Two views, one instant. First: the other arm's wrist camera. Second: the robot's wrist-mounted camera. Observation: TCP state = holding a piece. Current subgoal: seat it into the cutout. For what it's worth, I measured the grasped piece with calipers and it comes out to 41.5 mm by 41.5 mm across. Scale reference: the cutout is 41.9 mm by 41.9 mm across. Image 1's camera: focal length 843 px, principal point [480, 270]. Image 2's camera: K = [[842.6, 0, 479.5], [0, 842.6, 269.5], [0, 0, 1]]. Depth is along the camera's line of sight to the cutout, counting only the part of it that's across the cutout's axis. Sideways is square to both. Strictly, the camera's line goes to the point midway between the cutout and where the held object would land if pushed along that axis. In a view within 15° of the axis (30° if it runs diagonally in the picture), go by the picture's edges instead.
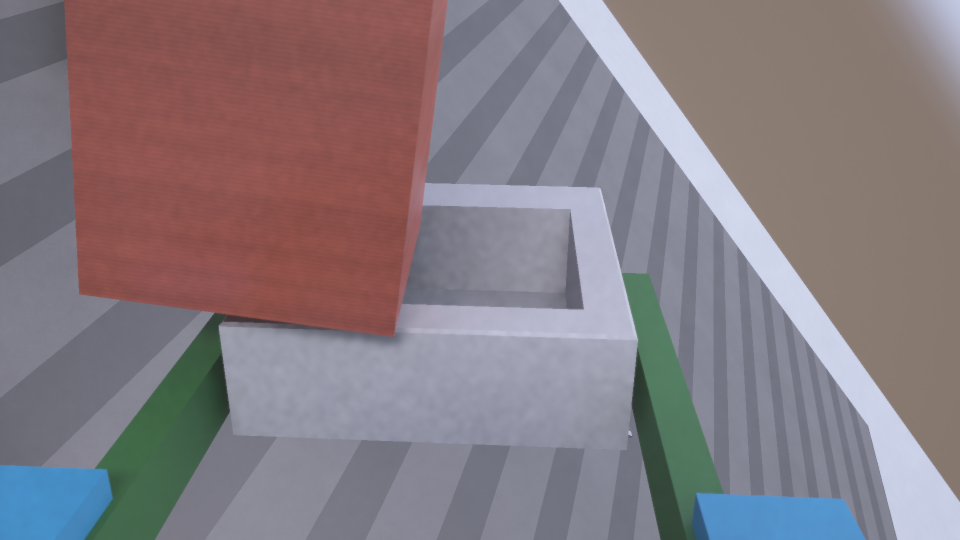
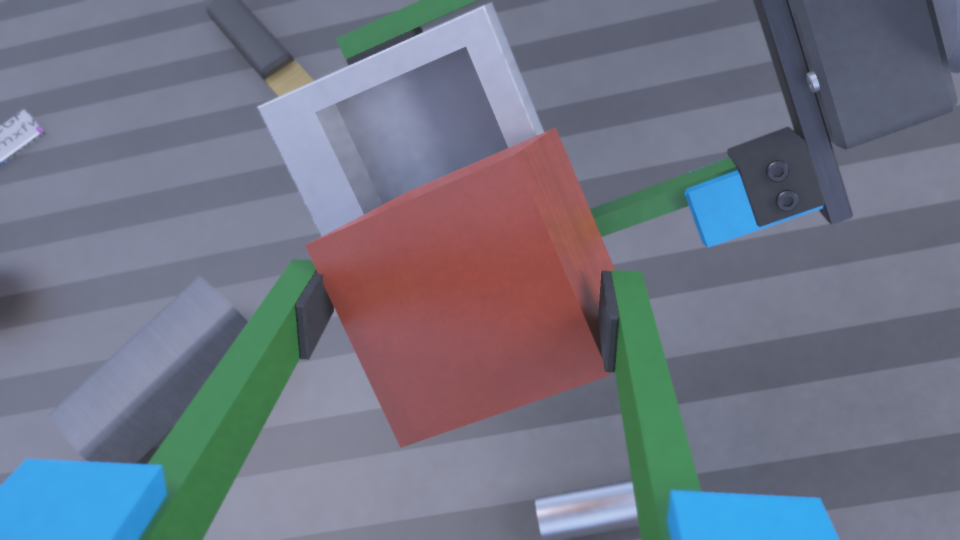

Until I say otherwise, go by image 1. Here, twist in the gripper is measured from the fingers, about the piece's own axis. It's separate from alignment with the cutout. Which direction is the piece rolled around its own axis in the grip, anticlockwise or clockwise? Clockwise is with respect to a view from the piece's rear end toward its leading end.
Anticlockwise

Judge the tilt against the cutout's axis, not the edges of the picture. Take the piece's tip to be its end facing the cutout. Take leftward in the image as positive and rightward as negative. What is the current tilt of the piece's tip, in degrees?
8°

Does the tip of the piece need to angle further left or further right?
Further right

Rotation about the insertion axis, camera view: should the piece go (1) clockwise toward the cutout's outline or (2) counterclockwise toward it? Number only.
1

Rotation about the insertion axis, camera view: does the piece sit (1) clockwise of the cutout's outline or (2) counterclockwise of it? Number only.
2

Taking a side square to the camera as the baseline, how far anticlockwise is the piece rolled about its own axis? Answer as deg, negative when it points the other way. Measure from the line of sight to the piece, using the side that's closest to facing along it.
-12

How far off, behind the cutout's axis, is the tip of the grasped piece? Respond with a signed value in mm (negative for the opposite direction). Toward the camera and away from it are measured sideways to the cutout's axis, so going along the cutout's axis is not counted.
-9

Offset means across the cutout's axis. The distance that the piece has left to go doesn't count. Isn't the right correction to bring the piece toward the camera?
No
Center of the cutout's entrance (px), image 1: [452, 249]
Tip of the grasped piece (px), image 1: [275, 255]
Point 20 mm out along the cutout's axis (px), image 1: [452, 134]
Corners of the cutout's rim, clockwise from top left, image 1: [353, 203], [570, 209], [584, 309], [300, 300]
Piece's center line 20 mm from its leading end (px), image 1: [281, 130]
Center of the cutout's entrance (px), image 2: [423, 157]
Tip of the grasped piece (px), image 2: [512, 235]
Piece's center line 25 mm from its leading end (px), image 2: [495, 256]
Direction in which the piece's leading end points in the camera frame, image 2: [0.18, -0.23, 0.96]
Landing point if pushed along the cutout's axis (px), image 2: [513, 231]
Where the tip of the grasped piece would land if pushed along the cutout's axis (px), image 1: [277, 279]

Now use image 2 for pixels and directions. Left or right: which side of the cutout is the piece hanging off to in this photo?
right

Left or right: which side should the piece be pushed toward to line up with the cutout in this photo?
left
